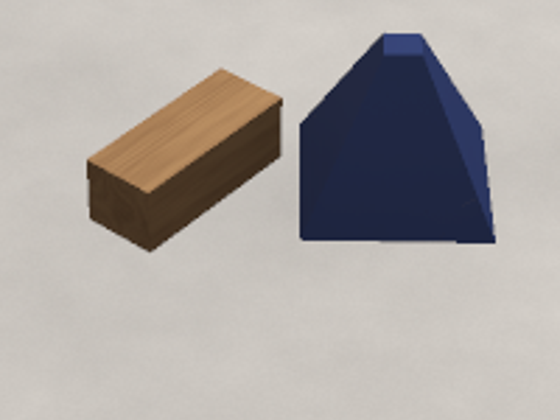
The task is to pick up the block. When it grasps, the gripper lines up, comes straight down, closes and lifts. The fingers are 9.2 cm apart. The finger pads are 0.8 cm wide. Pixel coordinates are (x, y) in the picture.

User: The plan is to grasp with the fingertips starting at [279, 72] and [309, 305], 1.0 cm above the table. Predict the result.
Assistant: A finger catches its edge, and pushes it aside.
